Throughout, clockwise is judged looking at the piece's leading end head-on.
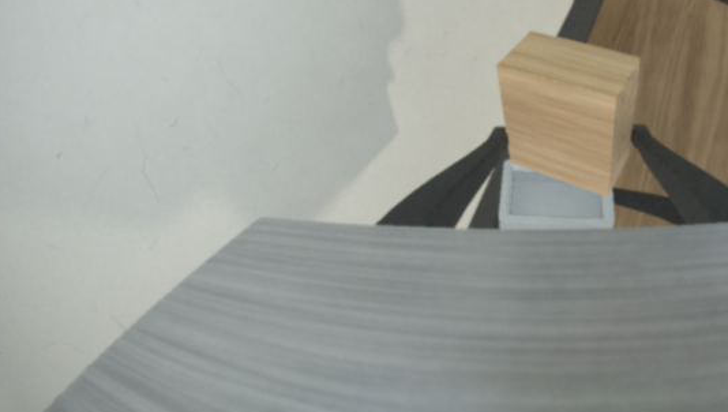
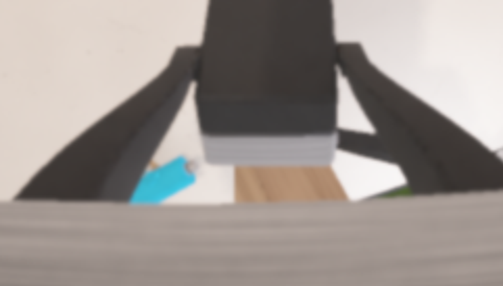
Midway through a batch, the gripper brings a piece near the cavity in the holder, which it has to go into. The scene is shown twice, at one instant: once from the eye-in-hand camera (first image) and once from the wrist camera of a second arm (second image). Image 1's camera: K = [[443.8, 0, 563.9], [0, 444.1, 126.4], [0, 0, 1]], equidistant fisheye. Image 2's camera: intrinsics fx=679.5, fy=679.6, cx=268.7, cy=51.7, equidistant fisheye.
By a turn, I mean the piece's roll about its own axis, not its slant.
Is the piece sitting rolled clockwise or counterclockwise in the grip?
Counterclockwise
